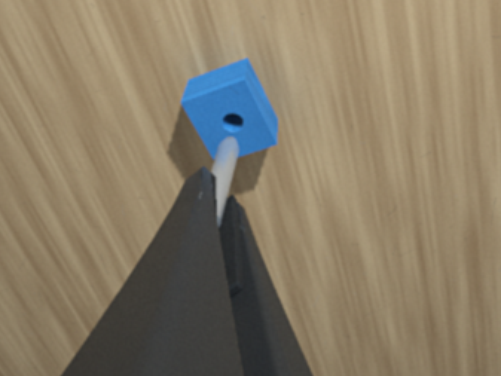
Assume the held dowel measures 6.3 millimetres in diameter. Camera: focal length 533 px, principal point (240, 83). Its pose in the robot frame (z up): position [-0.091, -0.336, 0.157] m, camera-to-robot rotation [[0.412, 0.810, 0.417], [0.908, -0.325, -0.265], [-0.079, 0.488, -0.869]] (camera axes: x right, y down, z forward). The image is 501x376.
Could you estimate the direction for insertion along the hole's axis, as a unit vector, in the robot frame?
[0.00, 0.00, -1.00]
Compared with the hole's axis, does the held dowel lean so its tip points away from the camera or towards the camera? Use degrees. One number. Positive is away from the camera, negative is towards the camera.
1
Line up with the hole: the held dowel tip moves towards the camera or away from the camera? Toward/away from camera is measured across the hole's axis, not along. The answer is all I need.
Towards
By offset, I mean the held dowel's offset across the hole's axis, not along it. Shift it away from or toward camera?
Toward
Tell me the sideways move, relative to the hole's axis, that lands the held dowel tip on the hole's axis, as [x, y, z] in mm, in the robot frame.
[-1.0, 0.3, 0.0]
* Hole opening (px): (232, 122)
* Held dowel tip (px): (230, 141)
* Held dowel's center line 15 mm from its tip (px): (222, 171)
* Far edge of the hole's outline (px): (231, 130)
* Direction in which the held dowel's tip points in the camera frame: [0.14, -0.45, 0.88]
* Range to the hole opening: 17.1 cm
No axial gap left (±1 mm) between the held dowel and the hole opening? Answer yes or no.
No
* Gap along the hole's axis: 9.1 mm
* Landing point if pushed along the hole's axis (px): (233, 125)
